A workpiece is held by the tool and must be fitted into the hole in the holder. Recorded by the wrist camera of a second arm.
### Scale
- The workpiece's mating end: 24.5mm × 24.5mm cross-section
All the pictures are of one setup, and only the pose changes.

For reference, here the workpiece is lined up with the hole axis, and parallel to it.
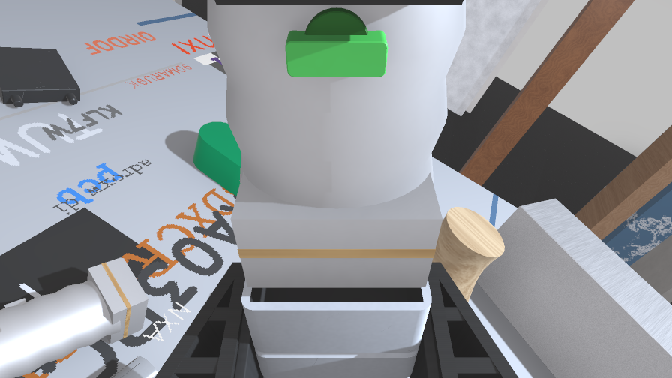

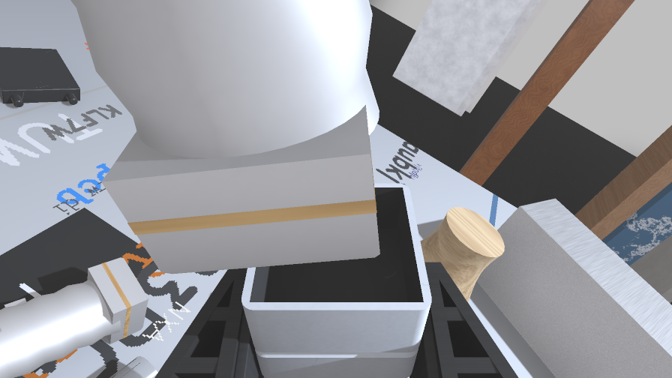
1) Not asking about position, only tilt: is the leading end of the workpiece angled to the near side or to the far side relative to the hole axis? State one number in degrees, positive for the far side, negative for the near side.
-2

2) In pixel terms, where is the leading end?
[282, 197]

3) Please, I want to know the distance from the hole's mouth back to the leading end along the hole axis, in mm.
14

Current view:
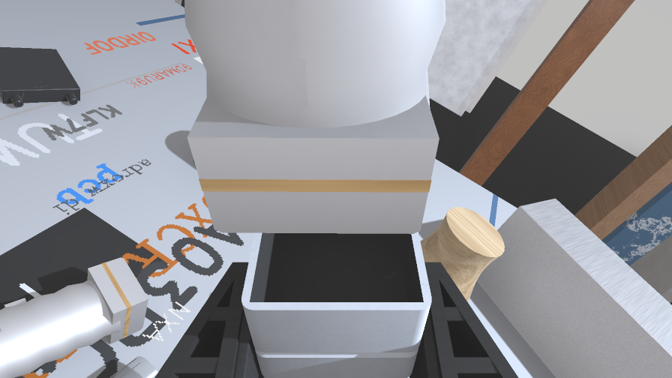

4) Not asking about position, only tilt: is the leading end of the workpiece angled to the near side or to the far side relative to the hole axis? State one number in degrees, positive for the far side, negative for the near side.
0

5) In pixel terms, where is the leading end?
[321, 173]

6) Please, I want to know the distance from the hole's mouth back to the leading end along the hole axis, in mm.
14

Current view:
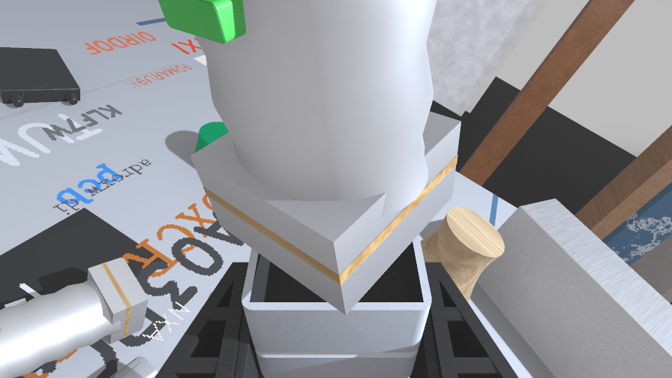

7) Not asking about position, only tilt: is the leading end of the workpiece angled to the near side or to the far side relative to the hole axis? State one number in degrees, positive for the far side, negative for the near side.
1

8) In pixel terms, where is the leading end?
[336, 217]

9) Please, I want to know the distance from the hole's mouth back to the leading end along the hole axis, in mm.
7

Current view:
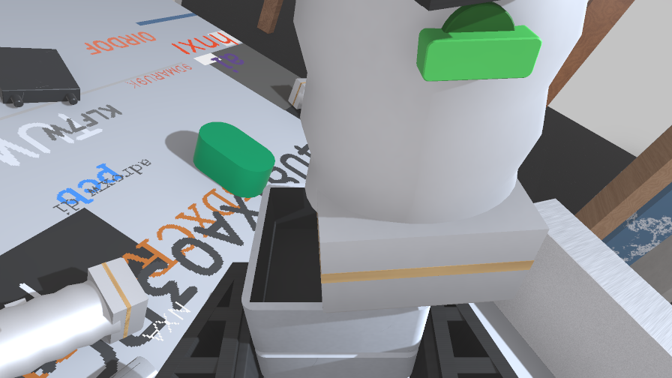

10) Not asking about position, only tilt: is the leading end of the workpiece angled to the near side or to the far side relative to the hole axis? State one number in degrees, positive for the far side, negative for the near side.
0

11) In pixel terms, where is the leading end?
[399, 239]

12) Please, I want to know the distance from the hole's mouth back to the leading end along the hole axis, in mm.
4

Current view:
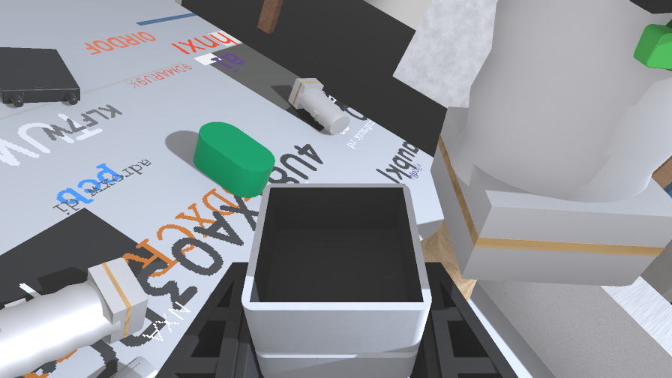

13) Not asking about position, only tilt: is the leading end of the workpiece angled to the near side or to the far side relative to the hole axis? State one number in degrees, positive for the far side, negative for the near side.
-3

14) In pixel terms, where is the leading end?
[514, 225]

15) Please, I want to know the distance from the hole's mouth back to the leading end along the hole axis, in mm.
2

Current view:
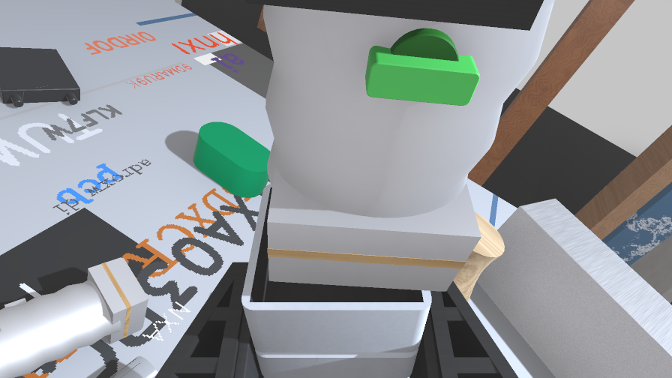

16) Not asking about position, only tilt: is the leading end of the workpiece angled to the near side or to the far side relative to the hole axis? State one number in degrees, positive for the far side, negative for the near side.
6

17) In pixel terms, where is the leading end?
[355, 220]

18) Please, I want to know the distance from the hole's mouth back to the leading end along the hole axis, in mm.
4

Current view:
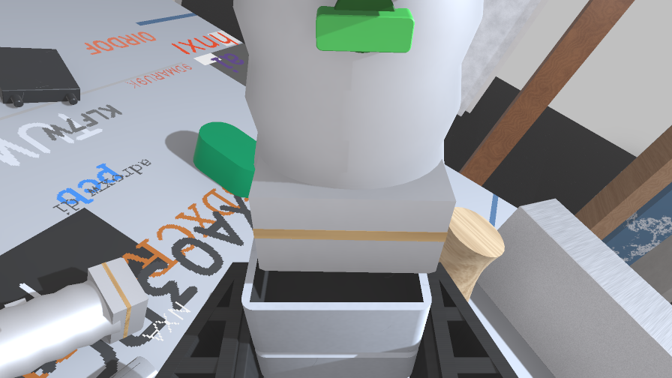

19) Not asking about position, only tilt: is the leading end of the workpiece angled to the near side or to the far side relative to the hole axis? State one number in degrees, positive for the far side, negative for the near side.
-1

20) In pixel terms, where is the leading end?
[345, 215]

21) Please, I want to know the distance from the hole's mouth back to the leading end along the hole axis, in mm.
3
